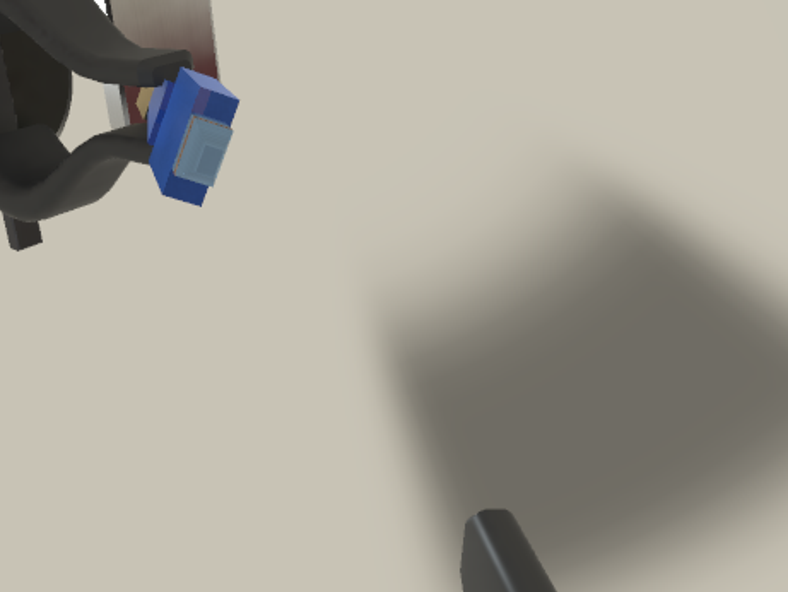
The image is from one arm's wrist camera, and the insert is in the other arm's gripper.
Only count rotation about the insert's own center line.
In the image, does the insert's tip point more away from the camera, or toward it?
toward
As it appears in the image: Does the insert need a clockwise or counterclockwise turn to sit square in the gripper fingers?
counterclockwise
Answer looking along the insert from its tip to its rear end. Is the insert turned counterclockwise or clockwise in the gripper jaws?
clockwise
